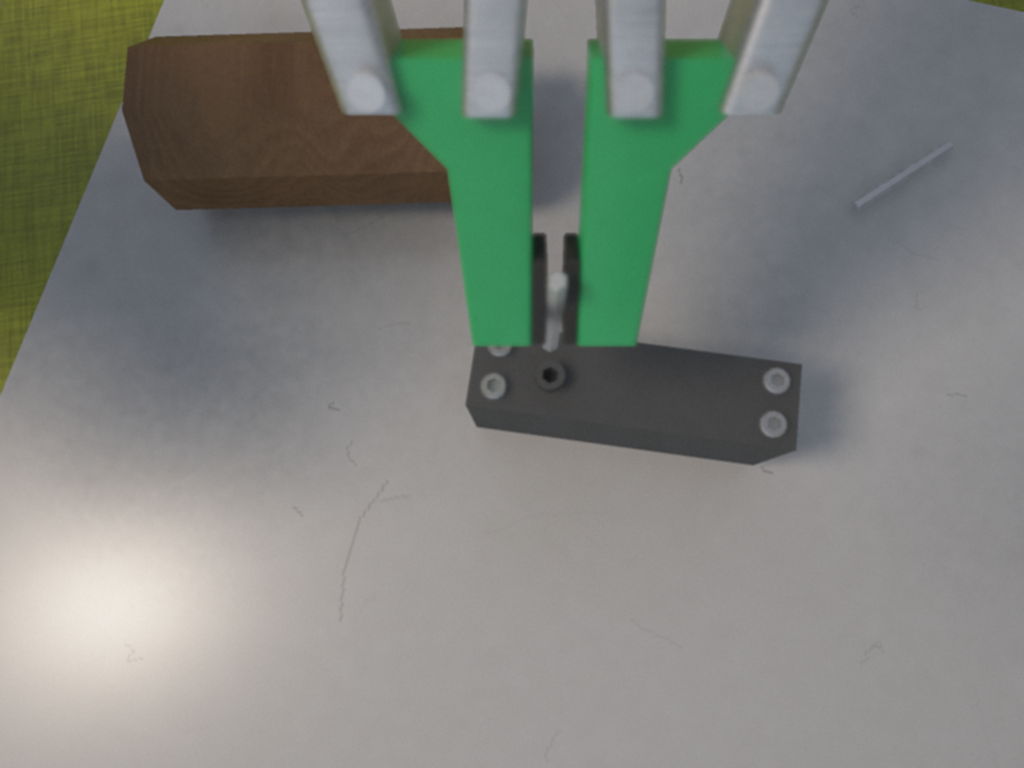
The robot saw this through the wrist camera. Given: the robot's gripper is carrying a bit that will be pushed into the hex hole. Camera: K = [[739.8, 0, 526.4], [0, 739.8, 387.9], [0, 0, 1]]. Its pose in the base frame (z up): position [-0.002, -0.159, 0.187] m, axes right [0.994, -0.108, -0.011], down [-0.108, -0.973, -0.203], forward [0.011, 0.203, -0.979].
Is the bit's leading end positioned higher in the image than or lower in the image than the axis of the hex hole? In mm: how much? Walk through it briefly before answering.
Tip at (549, 344), hex hole at (550, 374)
Gap along the axis ≈ 20.2 mm
Pushed straight in, it lands at (548, 369)
Its miss has a component of 5.7 px toward the top of the picture
Scale that way ≈ 4.62 px/mm
Offset = 5.7 / 4.62 = 1.2 mm
So: higher, 1.2 mm
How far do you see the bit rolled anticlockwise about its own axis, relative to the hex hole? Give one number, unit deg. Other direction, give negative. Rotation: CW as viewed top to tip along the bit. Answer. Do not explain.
8
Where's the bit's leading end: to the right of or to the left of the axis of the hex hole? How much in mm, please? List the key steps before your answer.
Tip at (549, 344), hex hole at (550, 374)
Gap along the axis ≈ 20.2 mm
Pushed straight in, it lands at (548, 369)
Its miss has a component of 2.1 px to the left
Scale that way ≈ 4.74 px/mm
Offset = 2.1 / 4.74 = 0.4 mm
So: left, 0.4 mm
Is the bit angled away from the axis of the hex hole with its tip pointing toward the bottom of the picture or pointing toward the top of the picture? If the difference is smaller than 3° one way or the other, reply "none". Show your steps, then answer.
Tip at (549, 344)
30 mm back along its center line: (557, 287)
If it were straight, that would be at (554, 290)
The difference has a component of 2.8 px toward the top of the picture
At about 6.56 px/mm, that's 2.8 / 6.56 = 0.4 mm
Its top leans asin(0.4 / 30) = 1° that way, so its tip points toward the bottom of the picture
So: none
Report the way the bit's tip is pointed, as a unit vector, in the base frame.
[-0.02, -0.01, -1.00]
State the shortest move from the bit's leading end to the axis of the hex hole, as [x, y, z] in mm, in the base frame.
[0.3, -1.3, 0.0]
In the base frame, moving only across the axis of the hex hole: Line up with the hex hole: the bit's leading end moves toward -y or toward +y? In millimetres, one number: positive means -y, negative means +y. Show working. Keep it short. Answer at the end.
Move to the right ≈ 0.4 mm, along [0.99, -0.11, 0.00]
Move toward the bottom of the picture ≈ 1.2 mm, along [-0.11, -0.99, 0.00]
y: 0.4 × -0.11 + 1.2 × -0.99 = -1.2 mm
So: 1.2
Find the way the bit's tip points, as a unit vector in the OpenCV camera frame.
[0.00, 0.22, 0.98]
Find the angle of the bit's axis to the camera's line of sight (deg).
16°
